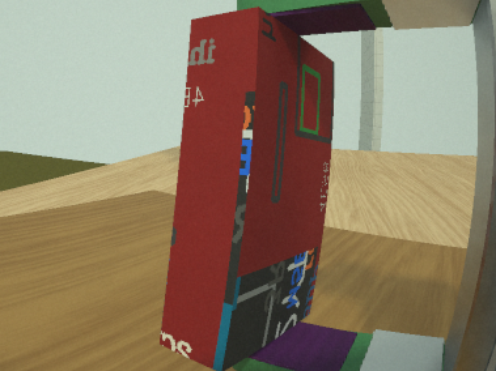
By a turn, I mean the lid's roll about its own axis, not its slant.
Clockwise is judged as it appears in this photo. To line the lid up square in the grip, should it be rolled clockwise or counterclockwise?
Counterclockwise
